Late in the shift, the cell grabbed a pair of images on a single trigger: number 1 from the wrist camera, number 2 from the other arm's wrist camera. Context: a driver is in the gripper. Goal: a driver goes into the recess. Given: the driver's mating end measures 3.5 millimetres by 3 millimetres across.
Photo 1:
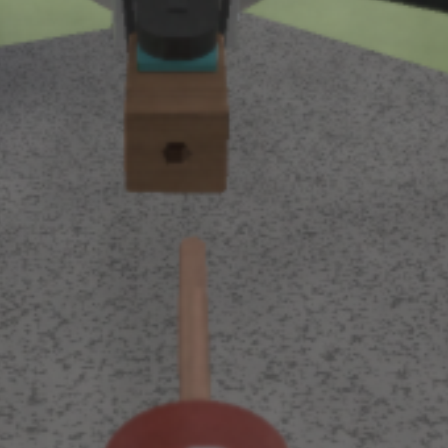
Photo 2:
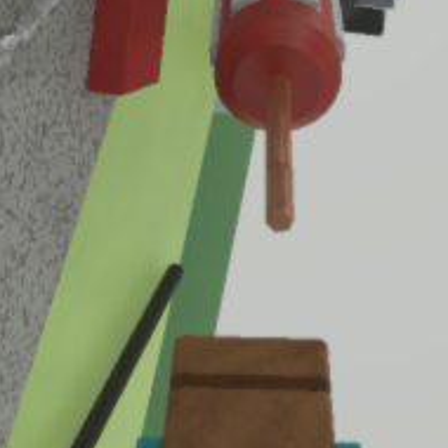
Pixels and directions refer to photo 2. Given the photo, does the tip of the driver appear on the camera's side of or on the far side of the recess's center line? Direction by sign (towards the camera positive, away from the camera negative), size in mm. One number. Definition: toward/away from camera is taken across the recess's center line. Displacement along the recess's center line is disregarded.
2

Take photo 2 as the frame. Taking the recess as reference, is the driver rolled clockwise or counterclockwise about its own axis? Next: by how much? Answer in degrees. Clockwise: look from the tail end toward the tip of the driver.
Counterclockwise, 18 degrees

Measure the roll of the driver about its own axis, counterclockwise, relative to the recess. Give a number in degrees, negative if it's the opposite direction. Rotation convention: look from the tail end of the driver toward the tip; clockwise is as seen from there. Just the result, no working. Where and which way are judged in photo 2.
18

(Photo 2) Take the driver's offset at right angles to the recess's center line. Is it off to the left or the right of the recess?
right

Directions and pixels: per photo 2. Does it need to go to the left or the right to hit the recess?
left
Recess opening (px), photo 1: [176, 153]
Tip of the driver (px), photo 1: [192, 245]
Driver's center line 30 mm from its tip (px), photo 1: [195, 424]
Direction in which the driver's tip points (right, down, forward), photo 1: [-0.02, -0.54, 0.84]
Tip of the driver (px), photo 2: [280, 222]
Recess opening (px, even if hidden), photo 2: [249, 398]
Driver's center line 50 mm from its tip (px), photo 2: [277, 33]
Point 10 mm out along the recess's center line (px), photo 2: [251, 325]
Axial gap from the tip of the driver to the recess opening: 25 mm
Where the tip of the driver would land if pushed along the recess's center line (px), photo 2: [282, 382]
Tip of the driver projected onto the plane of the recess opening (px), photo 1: [190, 136]

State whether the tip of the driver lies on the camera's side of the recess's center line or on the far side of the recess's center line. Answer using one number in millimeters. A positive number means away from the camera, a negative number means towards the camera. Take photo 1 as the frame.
-3

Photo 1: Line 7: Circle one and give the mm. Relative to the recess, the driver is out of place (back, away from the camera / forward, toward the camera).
Forward, toward the camera, 3 mm

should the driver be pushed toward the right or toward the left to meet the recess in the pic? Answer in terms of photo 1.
toward the left

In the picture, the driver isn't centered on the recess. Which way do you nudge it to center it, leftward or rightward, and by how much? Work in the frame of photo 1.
Leftward, 2 mm
